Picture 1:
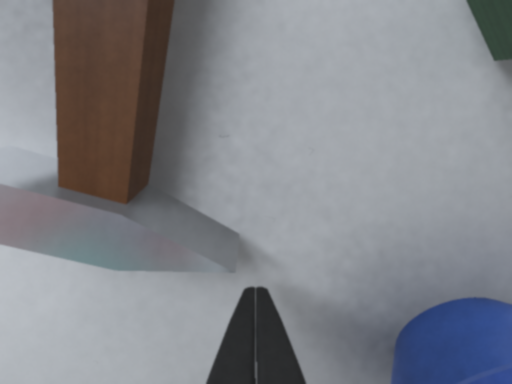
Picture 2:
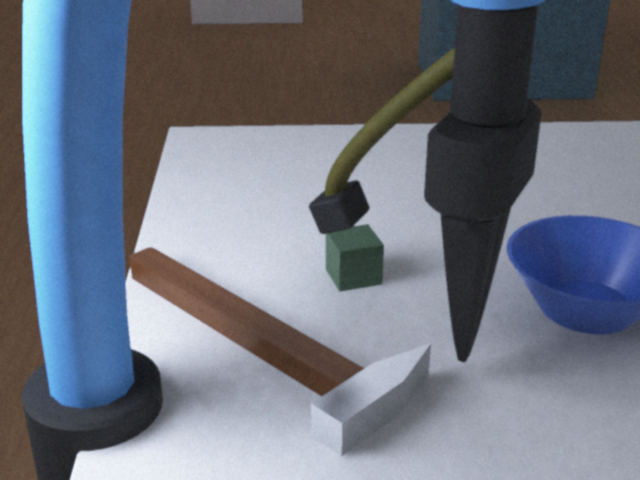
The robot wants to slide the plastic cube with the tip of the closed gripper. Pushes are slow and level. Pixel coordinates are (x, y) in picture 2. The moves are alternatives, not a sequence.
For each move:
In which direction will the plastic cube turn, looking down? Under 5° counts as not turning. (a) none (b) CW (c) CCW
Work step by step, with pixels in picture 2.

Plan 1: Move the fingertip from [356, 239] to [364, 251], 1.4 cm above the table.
Center of mass: [354, 257]
Looking along the push, its line passes 1.3 cm left of the center of mass.
Pushing on the left turns it clockwise.
Answer: b

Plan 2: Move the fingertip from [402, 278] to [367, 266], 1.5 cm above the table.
Center of mass: [354, 257]
The line of the push goes through the center of mass.
The fingertip meets that side 38° from head-on, so it slides along it, and the force ends up right of the center of mass.
That turns it counterclockwise.
Answer: c

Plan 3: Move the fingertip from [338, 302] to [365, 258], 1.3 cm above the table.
Center of mass: [354, 257]
Looking along the push, its line passes 0.7 cm right of the center of mass.
Pushing on the right turns it counterclockwise.
Answer: c
